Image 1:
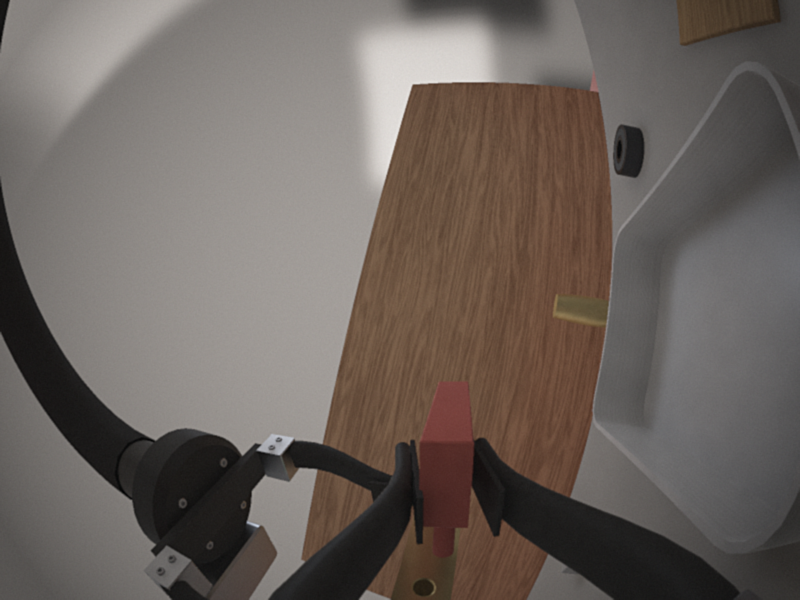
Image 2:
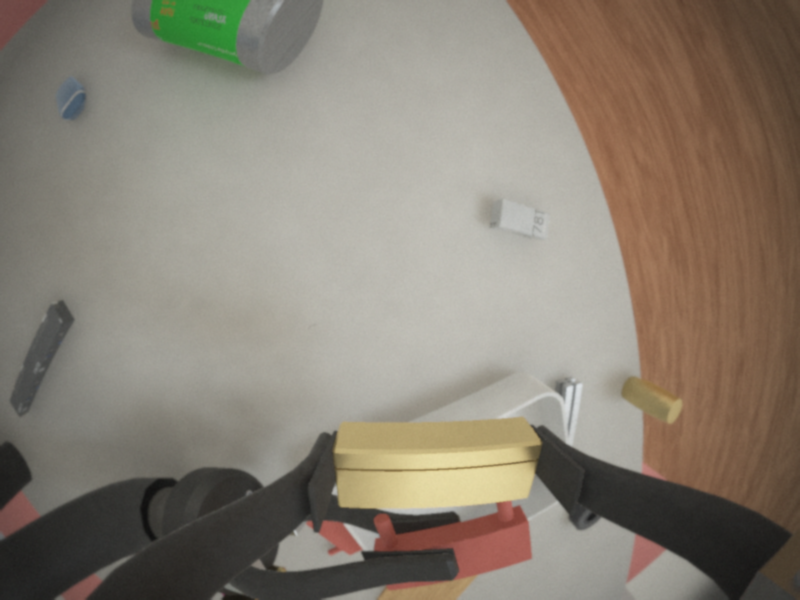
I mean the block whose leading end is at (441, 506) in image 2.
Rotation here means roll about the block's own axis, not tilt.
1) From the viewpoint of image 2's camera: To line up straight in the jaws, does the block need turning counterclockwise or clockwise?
Clockwise

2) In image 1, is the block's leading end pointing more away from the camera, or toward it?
Away
